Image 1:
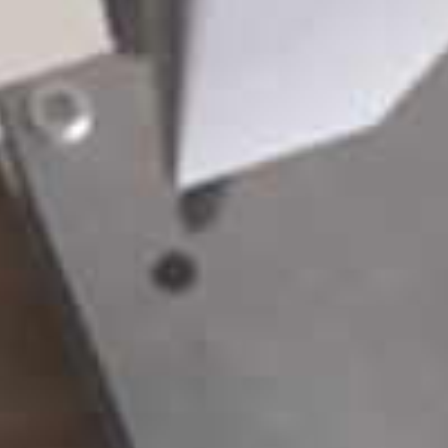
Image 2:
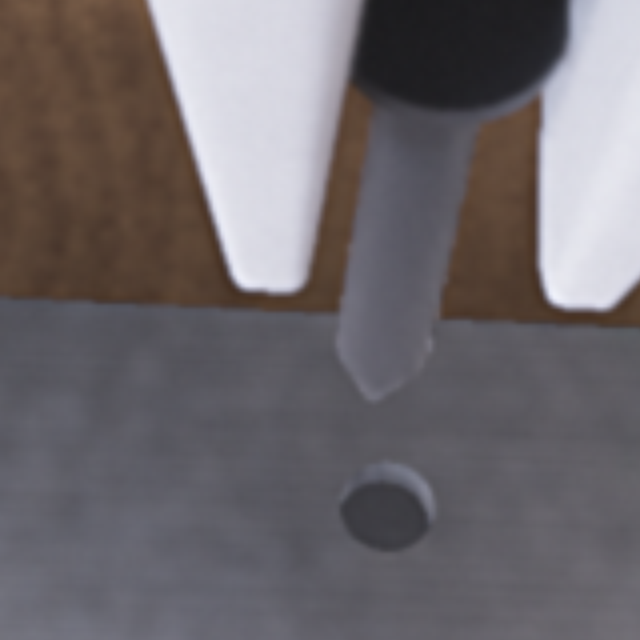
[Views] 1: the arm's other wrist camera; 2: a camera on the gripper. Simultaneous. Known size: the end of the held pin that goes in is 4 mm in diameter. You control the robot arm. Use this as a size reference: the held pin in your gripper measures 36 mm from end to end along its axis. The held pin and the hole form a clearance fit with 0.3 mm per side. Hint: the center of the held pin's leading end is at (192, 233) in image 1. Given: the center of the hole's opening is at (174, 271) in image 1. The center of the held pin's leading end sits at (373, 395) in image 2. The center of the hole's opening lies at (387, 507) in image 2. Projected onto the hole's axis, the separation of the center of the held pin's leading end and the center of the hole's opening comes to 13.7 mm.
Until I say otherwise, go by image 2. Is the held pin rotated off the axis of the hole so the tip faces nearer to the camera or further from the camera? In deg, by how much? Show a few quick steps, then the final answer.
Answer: Tip at (373, 395)
30 mm back along its center line: (433, 78)
If it were straight, that would be at (447, 67)
The difference has a component of 13.9 px nearer to the camera
At about 24.9 px/mm, that's 13.9 / 24.9 = 0.6 mm
Its rear end leans asin(0.6 / 30) = 1° that way, so its tip points further from the camera
Answer: further, 1°

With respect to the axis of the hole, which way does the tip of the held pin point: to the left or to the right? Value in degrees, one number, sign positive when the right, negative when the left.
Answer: 1

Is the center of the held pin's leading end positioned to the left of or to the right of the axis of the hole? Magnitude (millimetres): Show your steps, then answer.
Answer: Tip at (373, 395), hole at (387, 507)
Gap along the axis ≈ 13.7 mm
Pushed straight in, it lands at (347, 505)
Its miss has a component of 38.4 px to the left
Scale that way ≈ 20.73 px/mm
Offset = 38.4 / 20.73 = 1.9 mm
Answer: left, 1.9 mm
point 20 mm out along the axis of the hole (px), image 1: (189, 186)
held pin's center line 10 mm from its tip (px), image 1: (204, 188)
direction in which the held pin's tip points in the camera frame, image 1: [-0.08, 0.32, 0.95]
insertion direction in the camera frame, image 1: [-0.06, 0.33, 0.94]
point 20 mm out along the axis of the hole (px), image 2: (430, 339)
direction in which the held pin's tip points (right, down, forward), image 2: [-0.04, 0.31, 0.95]
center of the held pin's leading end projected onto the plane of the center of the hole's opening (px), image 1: (181, 288)

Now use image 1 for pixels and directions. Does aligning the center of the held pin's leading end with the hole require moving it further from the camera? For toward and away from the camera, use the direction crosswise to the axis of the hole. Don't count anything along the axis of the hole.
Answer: yes

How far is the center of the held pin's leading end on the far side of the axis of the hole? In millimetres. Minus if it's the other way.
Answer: -1.6
